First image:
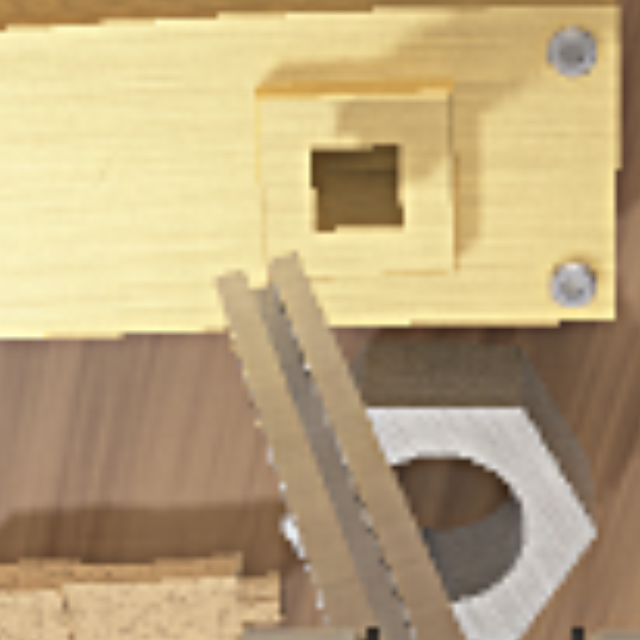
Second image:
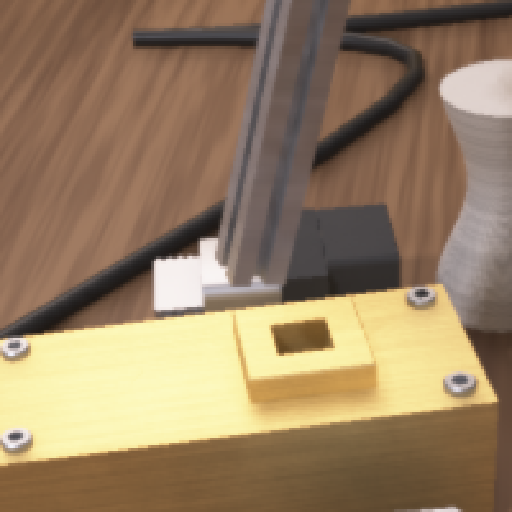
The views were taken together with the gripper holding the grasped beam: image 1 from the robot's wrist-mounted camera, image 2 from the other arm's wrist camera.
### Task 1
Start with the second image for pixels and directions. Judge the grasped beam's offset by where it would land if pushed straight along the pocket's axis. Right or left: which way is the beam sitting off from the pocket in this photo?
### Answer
left
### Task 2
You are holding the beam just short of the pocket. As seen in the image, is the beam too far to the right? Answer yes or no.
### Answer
No
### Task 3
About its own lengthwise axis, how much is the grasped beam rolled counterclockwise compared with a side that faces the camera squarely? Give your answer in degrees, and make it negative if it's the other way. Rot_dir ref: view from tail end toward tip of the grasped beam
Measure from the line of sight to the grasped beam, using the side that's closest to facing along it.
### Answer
24.7
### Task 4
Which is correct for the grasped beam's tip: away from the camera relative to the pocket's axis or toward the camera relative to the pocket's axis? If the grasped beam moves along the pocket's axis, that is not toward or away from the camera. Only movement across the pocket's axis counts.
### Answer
Toward
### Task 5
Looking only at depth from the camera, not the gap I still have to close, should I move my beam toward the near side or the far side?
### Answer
Toward the far side.
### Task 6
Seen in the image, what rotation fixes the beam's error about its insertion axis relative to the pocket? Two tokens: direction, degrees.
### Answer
clockwise 10.9
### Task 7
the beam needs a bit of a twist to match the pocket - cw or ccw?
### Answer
cw
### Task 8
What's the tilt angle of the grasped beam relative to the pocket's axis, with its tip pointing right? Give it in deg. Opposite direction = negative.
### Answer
-14.1
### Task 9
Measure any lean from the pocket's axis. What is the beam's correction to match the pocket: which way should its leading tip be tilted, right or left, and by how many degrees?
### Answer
Right, 14.1 degrees
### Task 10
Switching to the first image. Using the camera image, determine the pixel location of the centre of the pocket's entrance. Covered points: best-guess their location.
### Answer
[356, 188]
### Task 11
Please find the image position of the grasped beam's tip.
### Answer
[265, 302]
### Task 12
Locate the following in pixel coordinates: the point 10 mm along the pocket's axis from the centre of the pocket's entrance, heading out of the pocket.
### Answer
[352, 219]
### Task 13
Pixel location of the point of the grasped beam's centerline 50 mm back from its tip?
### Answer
[350, 522]
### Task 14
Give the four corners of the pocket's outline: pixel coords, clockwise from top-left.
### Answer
[309, 147], [399, 145], [403, 228], [314, 231]
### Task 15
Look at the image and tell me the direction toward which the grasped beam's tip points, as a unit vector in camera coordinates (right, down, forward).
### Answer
[-0.24, -0.55, 0.80]
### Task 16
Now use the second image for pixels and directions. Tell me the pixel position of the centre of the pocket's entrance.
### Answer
[302, 336]
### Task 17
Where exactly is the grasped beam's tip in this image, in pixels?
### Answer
[249, 271]
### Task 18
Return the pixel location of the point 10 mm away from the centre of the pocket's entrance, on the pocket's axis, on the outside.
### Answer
[299, 291]
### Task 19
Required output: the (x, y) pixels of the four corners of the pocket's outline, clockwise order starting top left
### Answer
[269, 325], [325, 317], [335, 348], [277, 355]
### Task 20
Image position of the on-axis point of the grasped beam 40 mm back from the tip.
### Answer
[294, 61]
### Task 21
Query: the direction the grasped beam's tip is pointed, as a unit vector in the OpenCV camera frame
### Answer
[-0.14, 0.82, 0.56]
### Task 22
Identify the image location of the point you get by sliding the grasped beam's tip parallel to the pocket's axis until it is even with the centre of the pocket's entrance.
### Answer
[255, 360]
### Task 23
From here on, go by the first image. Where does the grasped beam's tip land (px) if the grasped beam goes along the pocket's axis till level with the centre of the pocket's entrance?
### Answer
[279, 236]
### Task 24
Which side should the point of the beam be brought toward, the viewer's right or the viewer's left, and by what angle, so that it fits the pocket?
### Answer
The viewer's right, 13.9°
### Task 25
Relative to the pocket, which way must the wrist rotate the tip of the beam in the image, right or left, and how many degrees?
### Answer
Right, 13.9 degrees
